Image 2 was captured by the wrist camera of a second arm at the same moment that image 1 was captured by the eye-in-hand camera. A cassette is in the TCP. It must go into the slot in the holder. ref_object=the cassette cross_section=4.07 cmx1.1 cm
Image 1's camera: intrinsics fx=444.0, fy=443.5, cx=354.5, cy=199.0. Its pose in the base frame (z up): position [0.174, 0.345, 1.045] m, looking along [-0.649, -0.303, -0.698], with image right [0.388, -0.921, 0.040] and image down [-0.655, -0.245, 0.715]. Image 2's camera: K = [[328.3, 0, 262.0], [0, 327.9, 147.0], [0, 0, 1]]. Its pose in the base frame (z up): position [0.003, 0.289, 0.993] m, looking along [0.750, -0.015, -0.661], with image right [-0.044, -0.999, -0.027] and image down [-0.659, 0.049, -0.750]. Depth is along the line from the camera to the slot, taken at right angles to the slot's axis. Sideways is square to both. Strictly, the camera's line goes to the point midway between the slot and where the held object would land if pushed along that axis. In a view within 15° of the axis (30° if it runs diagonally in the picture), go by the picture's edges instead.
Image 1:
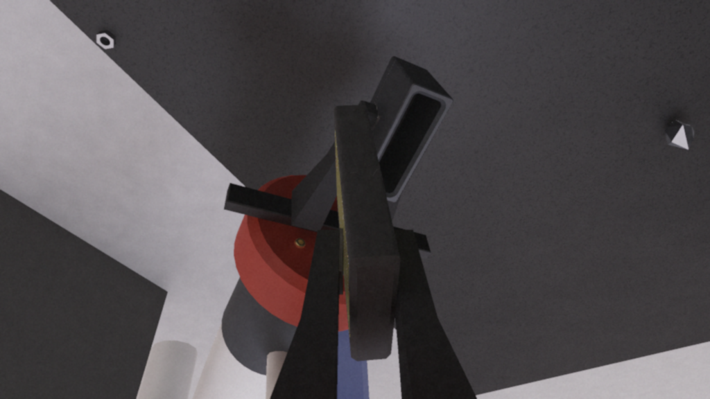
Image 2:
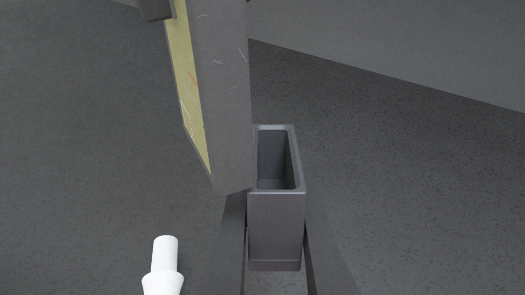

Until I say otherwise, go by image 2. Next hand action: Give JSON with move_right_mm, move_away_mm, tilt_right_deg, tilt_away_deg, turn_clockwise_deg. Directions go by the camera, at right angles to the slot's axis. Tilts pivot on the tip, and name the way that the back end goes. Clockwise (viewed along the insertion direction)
{"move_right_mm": 19.5, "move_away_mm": 6.5, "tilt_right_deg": 2, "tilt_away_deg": 7, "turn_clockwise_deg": 25}
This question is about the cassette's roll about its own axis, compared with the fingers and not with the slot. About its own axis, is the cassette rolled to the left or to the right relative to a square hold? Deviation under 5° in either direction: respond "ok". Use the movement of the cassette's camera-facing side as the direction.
ok
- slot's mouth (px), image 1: (403, 148)
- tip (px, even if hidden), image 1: (350, 154)
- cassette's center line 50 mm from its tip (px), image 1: (365, 257)
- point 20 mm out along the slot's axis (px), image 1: (418, 176)
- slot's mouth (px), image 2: (274, 152)
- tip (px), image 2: (215, 155)
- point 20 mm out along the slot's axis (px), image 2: (275, 96)
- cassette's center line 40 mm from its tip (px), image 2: (198, 27)
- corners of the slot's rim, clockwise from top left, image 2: (258, 126), (287, 126), (296, 187), (256, 187)
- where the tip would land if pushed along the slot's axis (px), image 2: (216, 163)
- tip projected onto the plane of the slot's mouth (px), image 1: (349, 150)
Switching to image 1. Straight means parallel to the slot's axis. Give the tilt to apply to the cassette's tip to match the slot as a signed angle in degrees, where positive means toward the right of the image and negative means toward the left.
-6°
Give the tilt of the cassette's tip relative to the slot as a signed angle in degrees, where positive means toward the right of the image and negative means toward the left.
+6°
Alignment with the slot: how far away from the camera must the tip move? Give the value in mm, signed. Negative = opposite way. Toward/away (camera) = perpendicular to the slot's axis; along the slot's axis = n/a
+8.3
